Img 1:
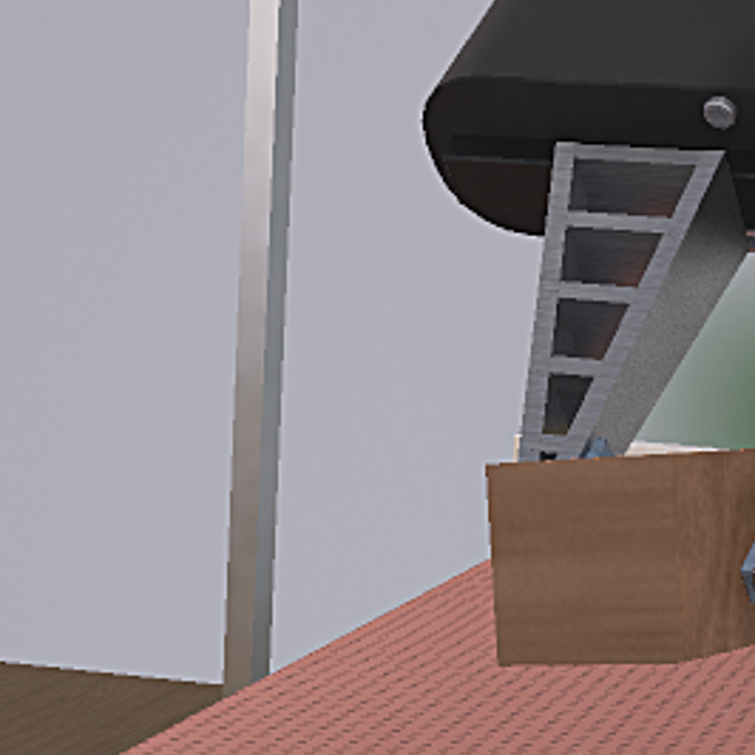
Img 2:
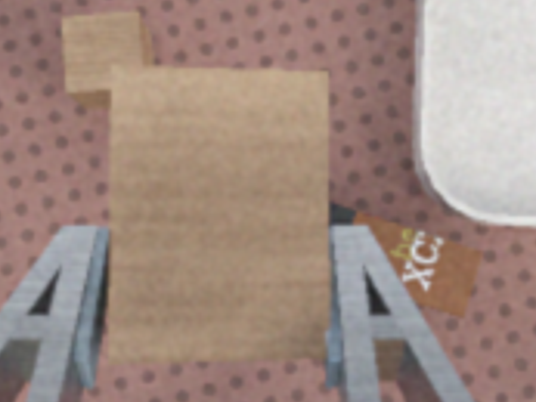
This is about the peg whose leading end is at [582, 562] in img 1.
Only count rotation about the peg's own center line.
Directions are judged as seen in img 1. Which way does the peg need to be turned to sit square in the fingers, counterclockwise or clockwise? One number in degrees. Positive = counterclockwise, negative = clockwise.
-8.9
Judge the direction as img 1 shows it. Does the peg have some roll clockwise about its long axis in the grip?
no
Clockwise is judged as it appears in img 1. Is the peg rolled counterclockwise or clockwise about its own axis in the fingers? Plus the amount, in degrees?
8.9° counterclockwise
